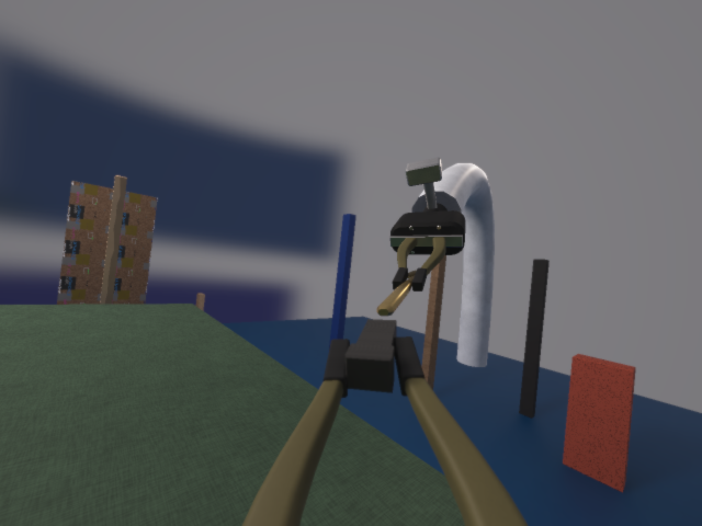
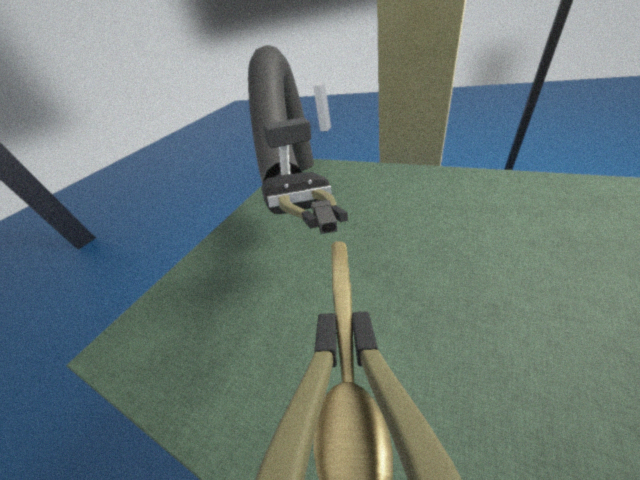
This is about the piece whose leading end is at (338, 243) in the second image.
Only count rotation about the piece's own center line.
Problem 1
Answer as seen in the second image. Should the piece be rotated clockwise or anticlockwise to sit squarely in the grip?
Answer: Anticlockwise
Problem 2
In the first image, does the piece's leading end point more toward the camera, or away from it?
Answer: Toward
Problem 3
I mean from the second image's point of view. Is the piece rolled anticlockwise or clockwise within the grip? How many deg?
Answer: Clockwise, 8.9 deg
